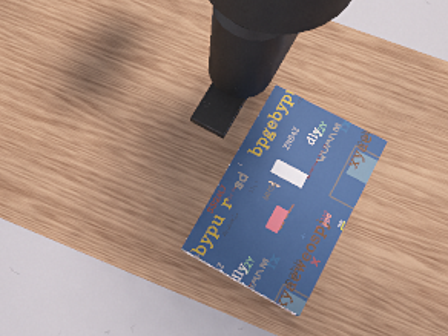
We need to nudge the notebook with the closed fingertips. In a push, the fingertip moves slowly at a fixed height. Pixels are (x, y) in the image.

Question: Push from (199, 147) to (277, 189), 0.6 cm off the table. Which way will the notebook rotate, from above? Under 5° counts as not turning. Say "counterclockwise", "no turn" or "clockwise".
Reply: no turn
